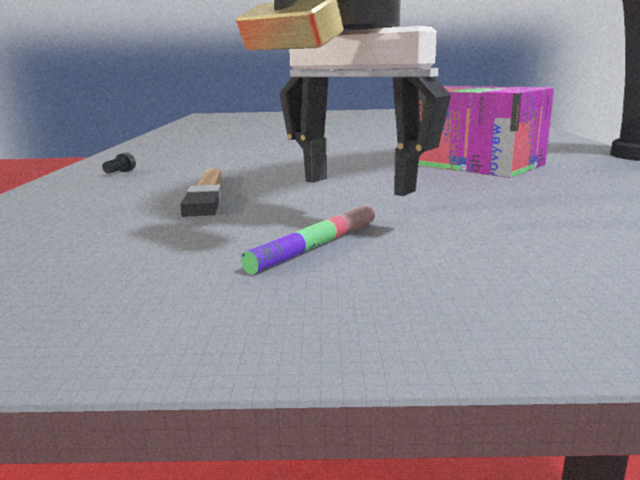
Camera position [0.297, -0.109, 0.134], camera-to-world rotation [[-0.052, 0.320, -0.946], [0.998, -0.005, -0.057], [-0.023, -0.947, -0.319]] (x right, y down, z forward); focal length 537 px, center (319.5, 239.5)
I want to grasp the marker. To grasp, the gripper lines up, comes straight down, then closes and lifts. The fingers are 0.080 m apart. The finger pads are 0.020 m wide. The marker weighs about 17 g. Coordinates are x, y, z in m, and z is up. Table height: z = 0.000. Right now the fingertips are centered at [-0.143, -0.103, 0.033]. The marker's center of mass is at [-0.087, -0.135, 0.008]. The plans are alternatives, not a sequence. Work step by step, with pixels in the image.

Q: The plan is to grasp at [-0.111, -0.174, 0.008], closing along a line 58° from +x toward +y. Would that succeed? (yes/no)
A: Open fingertips: [233, 218] and [310, 234]
Their height above the table: 0.008 m
Way in: a finger hits the marker at [306, 228].
Answer: no

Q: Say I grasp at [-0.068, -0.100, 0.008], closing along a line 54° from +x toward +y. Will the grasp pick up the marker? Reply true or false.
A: Open fingertips: [319, 234] and [412, 255]
Their height above the table: 0.008 m
Way in: a finger hits the marker at [326, 221].
Answer: false

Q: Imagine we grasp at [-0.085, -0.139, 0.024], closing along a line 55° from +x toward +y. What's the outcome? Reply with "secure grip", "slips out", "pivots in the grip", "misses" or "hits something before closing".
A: Open fingertips: [270, 207] and [355, 224]
Their height above the table: 0.024 m
Way in: clear.
Between the pads: nothing. They close 0.008 m short of it.
Answer: misses
